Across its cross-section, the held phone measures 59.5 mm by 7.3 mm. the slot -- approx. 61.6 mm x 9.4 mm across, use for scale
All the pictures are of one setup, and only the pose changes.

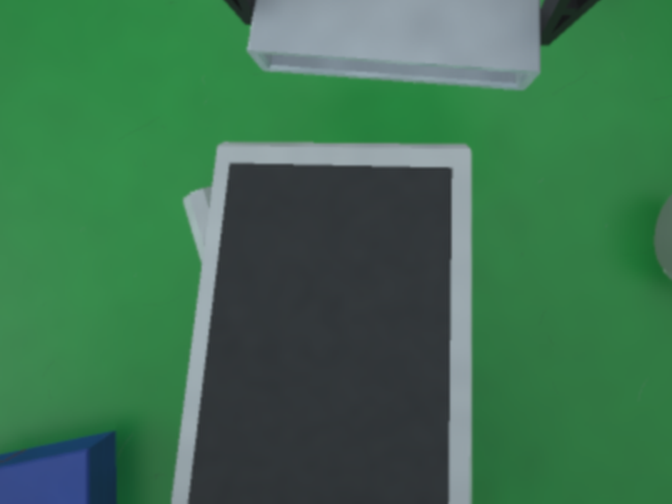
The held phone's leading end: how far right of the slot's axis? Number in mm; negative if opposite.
-10.3
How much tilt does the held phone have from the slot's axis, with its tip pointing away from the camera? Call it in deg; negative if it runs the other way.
-1
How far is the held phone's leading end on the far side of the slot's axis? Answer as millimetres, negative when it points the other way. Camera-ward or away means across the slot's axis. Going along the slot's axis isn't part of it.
0.6
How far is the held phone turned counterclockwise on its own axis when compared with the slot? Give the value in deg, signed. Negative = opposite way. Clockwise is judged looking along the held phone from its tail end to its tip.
12

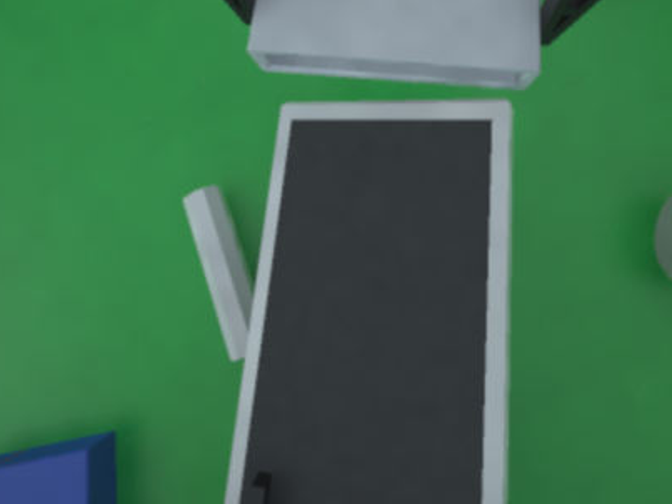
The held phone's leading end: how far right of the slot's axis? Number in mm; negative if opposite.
0.3
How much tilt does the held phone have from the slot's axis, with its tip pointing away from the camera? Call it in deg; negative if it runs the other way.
0
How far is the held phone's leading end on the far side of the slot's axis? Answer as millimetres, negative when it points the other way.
7.1
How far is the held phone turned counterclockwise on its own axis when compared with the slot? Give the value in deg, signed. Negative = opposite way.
20

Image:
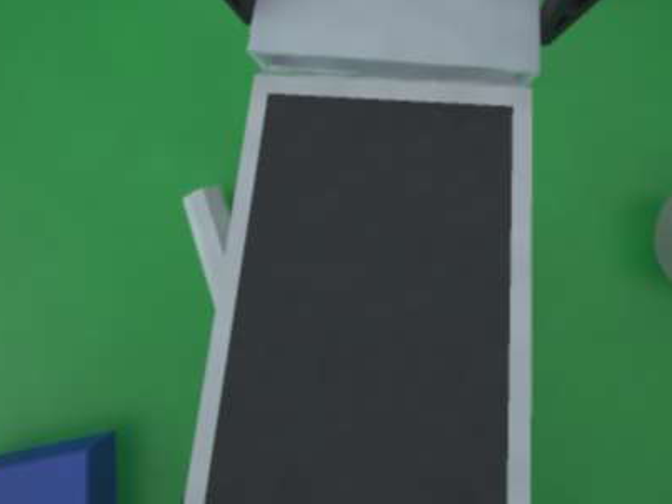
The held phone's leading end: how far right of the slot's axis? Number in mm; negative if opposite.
-0.3
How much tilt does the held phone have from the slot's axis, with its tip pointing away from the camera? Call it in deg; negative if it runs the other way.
0
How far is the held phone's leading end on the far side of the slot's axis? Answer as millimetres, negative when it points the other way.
-8.6
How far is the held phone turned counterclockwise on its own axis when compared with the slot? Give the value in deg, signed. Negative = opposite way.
5

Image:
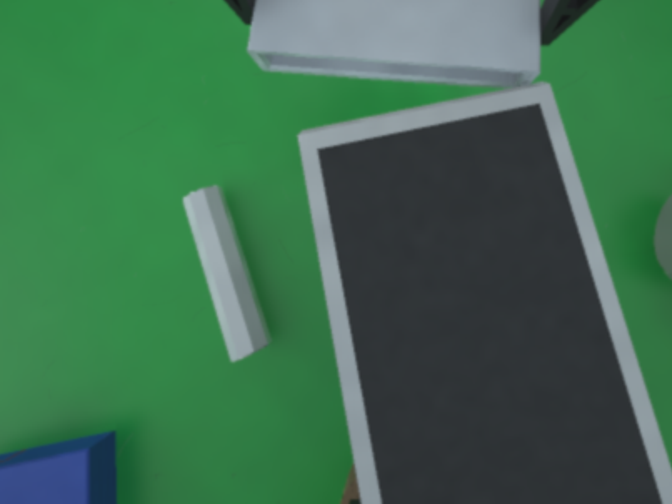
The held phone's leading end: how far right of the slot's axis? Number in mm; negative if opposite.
8.2
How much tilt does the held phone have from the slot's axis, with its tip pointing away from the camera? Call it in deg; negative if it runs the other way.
-1
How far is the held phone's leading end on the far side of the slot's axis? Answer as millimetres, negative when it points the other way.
0.6
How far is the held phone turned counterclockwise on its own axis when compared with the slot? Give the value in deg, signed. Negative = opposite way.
-3
